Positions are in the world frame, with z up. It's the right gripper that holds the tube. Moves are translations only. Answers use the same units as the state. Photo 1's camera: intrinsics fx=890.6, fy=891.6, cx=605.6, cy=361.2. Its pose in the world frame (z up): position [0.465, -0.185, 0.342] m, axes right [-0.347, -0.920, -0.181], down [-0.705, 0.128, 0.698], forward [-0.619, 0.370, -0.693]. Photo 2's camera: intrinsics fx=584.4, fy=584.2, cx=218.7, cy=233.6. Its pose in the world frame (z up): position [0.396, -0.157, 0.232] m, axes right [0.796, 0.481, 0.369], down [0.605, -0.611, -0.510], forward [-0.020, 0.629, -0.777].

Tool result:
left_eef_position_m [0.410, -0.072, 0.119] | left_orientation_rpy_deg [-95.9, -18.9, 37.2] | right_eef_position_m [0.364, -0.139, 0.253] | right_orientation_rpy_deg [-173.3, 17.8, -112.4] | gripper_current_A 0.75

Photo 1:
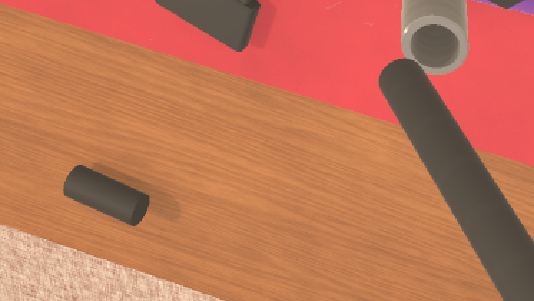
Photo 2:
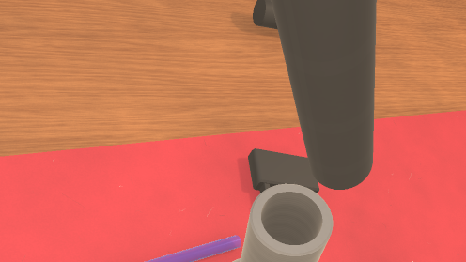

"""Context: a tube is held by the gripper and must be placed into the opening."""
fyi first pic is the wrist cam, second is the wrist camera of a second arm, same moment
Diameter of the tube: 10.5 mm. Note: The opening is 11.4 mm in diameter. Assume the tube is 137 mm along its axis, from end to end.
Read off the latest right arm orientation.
[-173.3, 17.8, -112.4]

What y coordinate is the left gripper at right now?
-0.072 m

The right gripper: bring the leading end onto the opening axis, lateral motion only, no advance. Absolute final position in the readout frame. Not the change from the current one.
[0.361, -0.145, 0.251]
